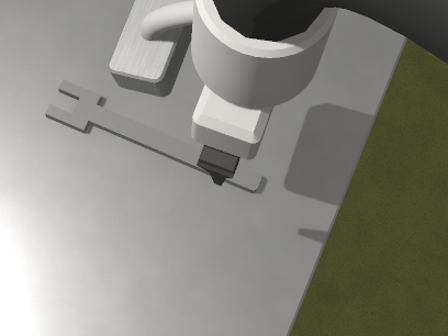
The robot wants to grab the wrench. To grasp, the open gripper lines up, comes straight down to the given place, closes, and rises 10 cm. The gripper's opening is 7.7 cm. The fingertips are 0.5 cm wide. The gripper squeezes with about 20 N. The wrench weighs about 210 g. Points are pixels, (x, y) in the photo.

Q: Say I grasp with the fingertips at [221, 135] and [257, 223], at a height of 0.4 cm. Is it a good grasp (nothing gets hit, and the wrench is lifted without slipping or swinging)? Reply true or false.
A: false
